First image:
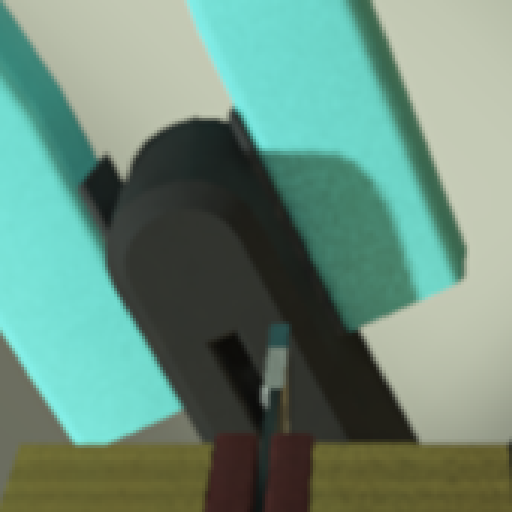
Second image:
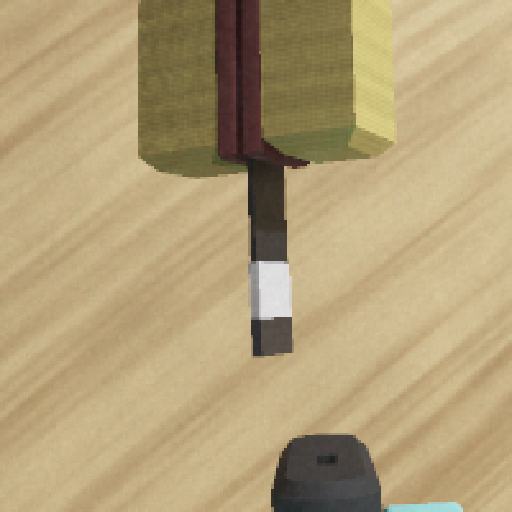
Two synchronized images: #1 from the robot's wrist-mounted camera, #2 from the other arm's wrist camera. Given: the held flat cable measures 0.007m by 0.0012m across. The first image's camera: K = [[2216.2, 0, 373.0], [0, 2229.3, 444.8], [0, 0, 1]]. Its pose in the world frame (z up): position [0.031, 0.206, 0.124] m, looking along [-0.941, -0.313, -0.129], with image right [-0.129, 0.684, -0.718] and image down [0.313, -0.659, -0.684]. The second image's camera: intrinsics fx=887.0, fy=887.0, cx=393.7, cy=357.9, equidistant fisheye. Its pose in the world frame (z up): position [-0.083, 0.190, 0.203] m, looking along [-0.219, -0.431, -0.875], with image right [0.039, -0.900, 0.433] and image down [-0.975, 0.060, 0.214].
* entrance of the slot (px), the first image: (249, 385)
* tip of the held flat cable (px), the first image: (281, 374)
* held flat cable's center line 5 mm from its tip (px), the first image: (278, 406)
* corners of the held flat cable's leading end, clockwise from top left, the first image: (270, 323), (289, 323), (291, 424), (273, 424)
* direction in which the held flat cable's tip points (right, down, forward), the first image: [0.00, -0.43, 0.90]
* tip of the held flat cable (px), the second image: (273, 354)
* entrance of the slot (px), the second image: (326, 458)
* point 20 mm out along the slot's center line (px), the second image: (318, 283)
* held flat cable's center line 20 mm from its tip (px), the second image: (266, 171)
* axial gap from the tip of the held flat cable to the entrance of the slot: 12.4 mm
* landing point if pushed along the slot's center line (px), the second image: (279, 467)
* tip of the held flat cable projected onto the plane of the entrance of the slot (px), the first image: (287, 302)
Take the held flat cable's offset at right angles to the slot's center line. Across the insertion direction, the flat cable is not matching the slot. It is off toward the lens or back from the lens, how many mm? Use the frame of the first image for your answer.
Toward the lens, 6.5 mm.
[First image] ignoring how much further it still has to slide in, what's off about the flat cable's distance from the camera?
it's too close
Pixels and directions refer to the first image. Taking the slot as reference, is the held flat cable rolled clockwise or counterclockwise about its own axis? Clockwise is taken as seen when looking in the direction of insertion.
clockwise
